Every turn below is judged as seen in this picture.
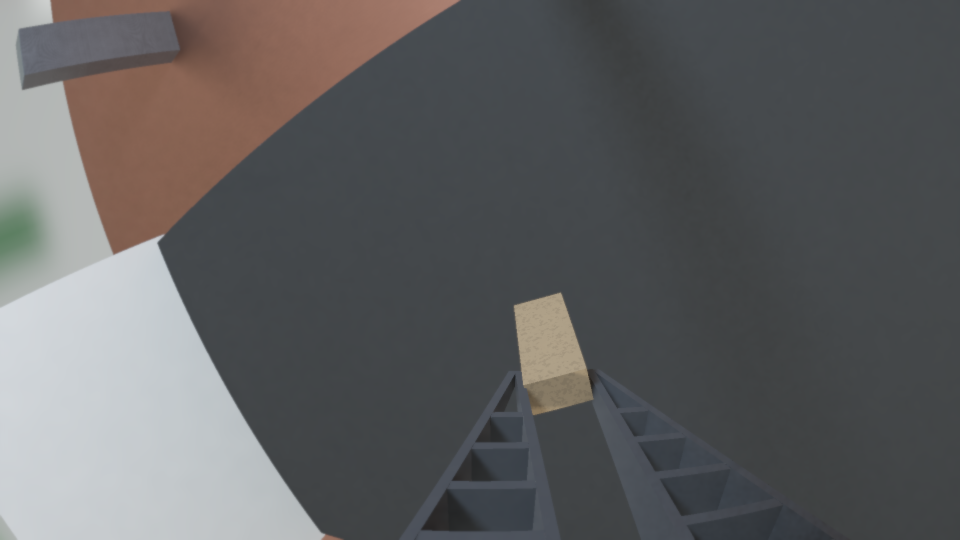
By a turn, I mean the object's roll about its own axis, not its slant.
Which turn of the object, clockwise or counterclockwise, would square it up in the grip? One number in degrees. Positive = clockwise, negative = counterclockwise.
+17
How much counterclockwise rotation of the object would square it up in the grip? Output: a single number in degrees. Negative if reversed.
-17
